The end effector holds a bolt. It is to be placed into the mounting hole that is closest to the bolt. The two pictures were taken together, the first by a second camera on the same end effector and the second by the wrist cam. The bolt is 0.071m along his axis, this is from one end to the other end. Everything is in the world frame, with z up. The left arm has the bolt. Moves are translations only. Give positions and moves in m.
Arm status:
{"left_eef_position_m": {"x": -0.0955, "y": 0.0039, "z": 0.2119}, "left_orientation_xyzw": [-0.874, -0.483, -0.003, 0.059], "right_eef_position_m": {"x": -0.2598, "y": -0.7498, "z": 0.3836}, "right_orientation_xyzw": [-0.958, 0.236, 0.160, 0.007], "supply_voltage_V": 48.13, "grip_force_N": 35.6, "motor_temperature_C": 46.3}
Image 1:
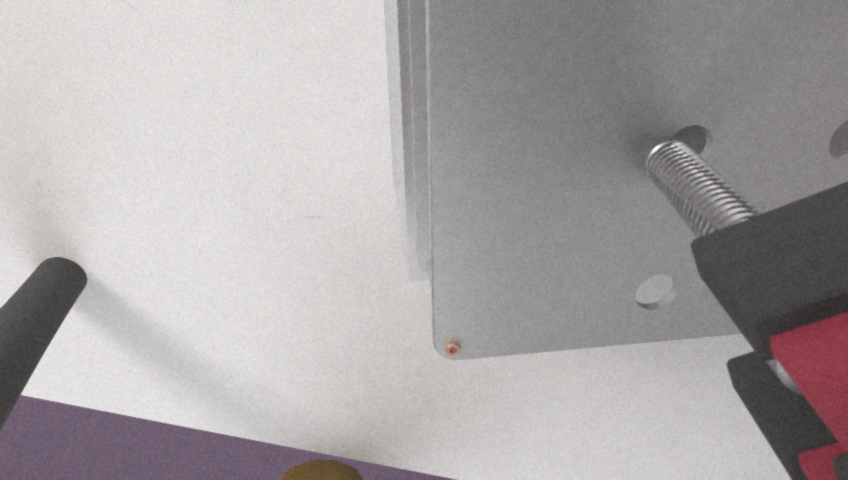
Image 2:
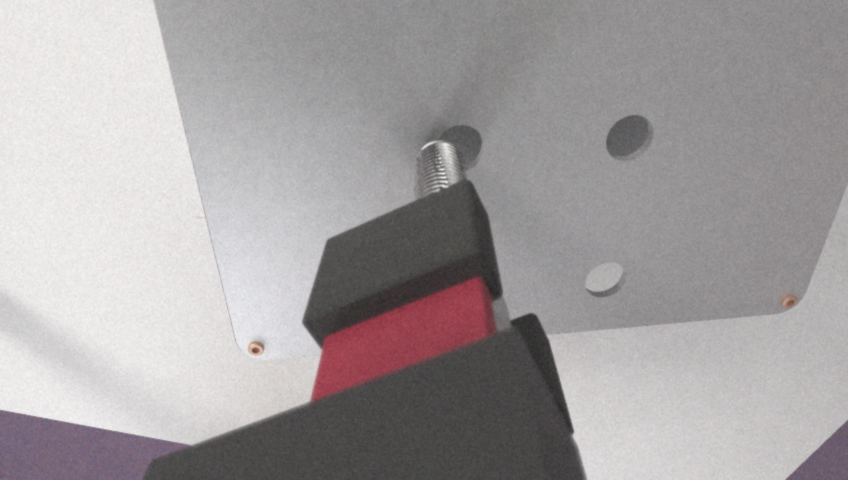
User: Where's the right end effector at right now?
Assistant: {"x": -0.2598, "y": -0.7498, "z": 0.3836}
